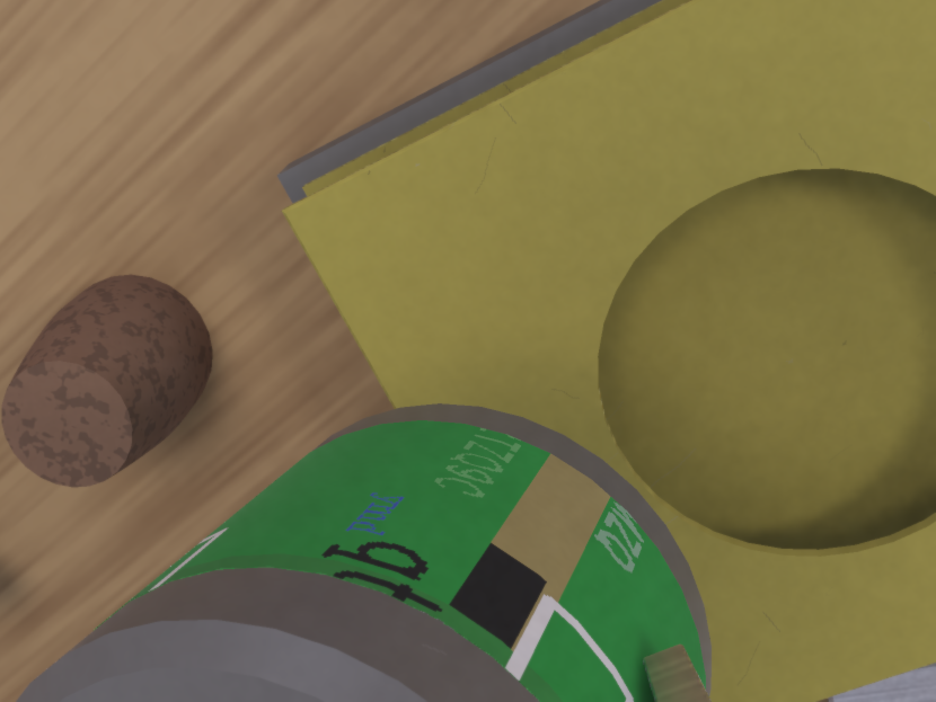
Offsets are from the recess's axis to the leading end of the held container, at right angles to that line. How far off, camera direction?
9 mm too far from the camera.
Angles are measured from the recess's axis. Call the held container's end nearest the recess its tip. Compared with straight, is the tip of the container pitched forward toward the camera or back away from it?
The tip is pitched back away from the camera.
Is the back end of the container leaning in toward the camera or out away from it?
toward
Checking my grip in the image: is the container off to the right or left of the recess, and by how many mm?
Left, 36 mm
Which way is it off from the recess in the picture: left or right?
Left
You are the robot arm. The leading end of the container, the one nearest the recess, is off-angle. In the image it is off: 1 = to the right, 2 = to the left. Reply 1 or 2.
1
